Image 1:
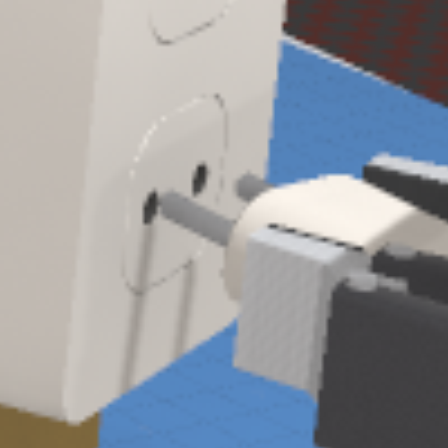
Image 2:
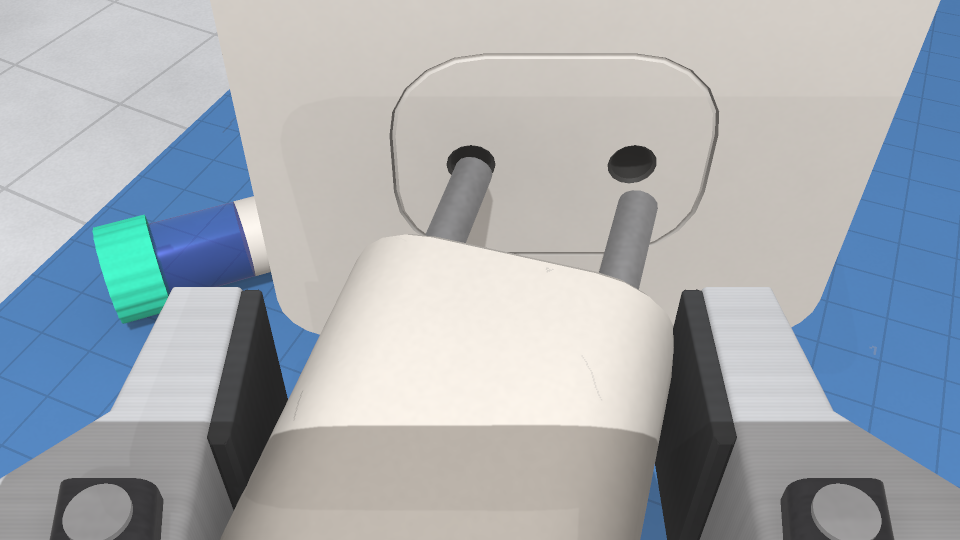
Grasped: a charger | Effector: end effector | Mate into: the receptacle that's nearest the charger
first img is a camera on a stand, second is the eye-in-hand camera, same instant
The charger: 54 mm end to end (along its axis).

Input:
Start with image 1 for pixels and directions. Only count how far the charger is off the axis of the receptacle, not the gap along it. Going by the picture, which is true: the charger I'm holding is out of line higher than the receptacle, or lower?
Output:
higher

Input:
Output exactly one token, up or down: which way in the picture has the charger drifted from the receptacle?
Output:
up

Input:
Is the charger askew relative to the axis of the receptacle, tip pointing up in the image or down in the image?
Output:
up

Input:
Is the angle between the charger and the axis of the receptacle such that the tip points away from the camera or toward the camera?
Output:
away

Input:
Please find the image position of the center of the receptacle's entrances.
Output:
(175, 193)

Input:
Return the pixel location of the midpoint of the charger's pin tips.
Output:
(203, 193)

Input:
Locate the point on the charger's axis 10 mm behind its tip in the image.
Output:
(249, 215)

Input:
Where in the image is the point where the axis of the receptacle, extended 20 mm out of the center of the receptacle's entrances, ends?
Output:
(286, 220)

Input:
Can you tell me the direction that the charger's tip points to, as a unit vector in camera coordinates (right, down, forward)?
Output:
[-0.71, -0.34, 0.62]

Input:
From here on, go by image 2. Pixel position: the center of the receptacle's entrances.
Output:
(551, 164)

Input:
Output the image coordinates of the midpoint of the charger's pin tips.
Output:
(555, 184)

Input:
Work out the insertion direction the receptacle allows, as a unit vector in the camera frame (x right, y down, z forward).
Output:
[0.00, -0.72, 0.70]

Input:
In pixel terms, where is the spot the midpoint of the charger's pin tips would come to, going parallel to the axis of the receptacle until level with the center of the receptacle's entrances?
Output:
(552, 157)

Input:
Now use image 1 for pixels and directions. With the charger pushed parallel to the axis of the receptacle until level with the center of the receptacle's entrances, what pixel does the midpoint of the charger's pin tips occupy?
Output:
(176, 186)

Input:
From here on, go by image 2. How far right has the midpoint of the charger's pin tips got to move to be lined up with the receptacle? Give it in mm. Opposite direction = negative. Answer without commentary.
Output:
0

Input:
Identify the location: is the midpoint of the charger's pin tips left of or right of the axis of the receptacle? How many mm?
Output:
0 mm

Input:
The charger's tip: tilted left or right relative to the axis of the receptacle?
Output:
right
